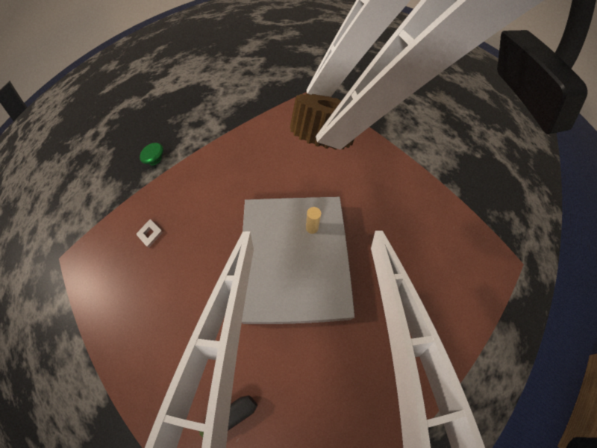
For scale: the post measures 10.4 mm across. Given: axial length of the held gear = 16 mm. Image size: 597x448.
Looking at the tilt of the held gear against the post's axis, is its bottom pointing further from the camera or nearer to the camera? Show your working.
If it were straight, the held gear would be seen about 48° from end-on
It's seen about 68° from end-on
Its tail end leans 68 - 48 = 20° further from the camera, so its bottom points nearer to the camera
=> nearer
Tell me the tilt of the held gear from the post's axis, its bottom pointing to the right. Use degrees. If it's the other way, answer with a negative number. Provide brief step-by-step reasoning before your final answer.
Bottom at [321, 133]
10 mm back along its center line: [326, 115]
If it were straight, that would be at [323, 118]
The difference has a component of 2.7 px to the right
At about 2.09 px/mm, that's 2.7 / 2.09 = 1.3 mm
Its tail end leans asin(1.3 / 10) = 7° that way, so its bottom points to the left
=> -7
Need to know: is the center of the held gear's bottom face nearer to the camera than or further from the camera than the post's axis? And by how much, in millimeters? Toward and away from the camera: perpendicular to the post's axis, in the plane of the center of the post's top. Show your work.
Bottom at [321, 133], post at [314, 213]
Gap along the axis ≈ 73.1 mm
Pushed straight on, it lands at [313, 208]
Its miss has a component of 4.3 px further from the camera
Scale that way ≈ 1.18 px/mm
Offset = 4.3 / 1.18 = 3.6 mm
=> further, 3.6 mm
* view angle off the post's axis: 30 degrees
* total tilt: 21 degrees
